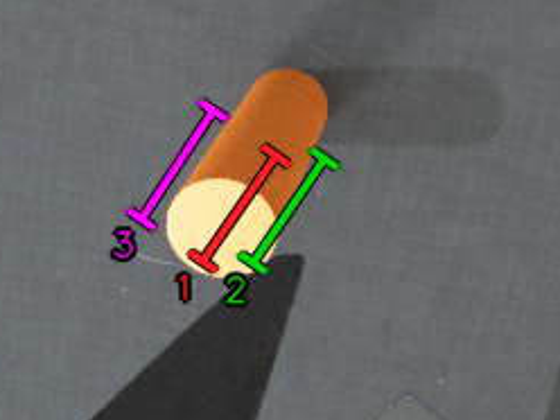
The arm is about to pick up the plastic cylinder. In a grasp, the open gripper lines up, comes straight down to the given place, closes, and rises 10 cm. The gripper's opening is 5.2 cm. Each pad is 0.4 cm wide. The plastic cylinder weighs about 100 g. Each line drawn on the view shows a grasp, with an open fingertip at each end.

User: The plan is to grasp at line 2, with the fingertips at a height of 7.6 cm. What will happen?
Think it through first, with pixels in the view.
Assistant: Open fingertips: [252, 263] and [324, 158]
Way in: clear.
The fingers overlap it by 2.8 cm from their tips.
They meet a corner or a slope.
That's too steep for friction to hold.
Answer: It slips out as the fingers close.
